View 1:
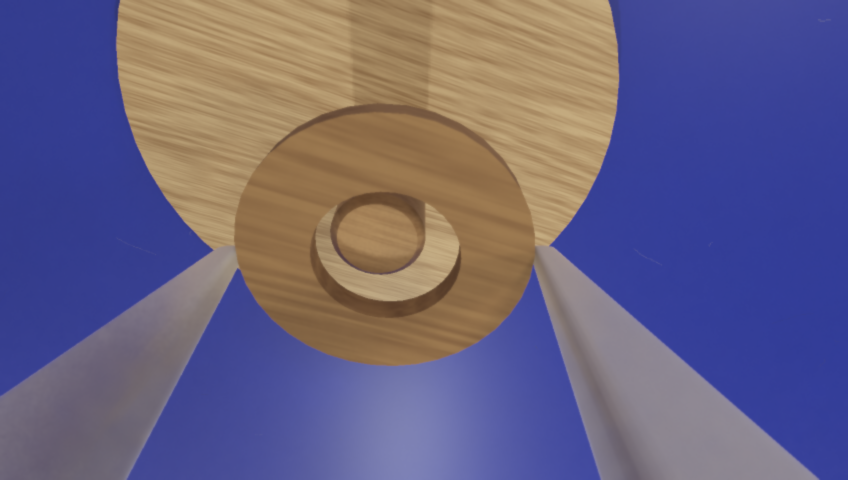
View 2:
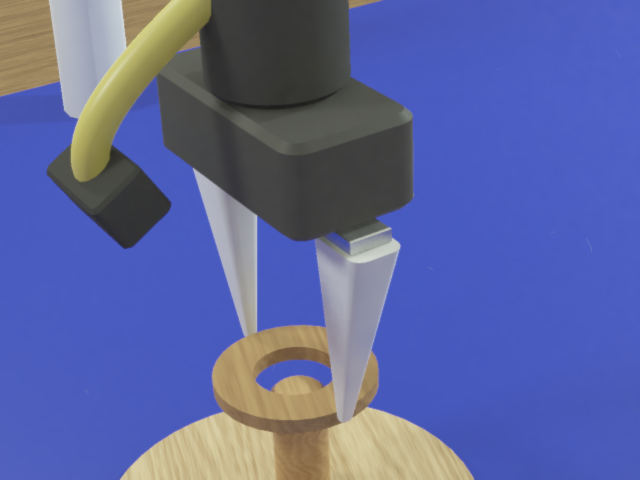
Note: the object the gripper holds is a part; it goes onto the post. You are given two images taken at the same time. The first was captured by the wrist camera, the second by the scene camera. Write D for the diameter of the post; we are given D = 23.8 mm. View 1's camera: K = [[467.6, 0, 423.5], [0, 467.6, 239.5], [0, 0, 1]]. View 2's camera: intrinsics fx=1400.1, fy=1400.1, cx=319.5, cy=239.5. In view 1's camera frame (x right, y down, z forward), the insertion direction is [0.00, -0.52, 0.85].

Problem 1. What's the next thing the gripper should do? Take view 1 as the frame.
It's lined up and straight, so guide it straight on.
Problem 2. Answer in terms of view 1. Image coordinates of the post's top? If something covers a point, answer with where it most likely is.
[377, 240]
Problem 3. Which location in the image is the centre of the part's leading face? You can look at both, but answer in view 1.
[387, 244]
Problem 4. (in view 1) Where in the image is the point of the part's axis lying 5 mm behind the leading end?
[386, 256]
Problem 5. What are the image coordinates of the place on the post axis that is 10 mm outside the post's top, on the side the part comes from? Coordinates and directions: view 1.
[373, 263]
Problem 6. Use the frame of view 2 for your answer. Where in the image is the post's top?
[298, 389]
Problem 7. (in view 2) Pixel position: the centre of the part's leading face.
[296, 383]
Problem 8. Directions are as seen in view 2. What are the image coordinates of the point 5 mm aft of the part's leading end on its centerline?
[295, 373]
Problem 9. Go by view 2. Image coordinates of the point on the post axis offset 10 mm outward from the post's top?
[296, 369]
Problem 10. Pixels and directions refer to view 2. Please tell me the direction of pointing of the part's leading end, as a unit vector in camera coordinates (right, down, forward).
[0.04, 0.87, 0.49]
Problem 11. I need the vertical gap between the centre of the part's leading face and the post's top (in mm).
1.1 mm
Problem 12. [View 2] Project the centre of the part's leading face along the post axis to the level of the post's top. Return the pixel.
[296, 385]
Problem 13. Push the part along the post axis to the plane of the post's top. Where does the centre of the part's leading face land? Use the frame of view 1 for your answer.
[388, 242]
